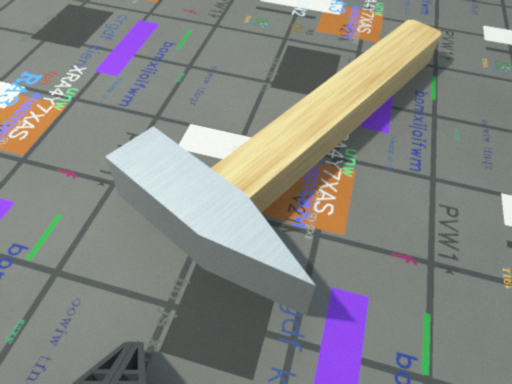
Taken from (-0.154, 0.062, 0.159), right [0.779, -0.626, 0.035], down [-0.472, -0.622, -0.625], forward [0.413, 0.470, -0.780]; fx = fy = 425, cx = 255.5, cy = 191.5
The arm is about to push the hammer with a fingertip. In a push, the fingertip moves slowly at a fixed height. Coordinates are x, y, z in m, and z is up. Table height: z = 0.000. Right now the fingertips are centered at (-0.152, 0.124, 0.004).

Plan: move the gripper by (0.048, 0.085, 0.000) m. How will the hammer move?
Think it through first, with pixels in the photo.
The push goes from (134, 351) to (137, 153).
In the photo, it goes mostly up.
The center of mass is at (215, 196). Projected to the push's height, it's at (216, 207).
The push's line passes left of the center of mass.
Pushing up, left of the center of mass, turns it clockwise.
Answer: It slides, and turns clockwise by about 20° (seen from above).
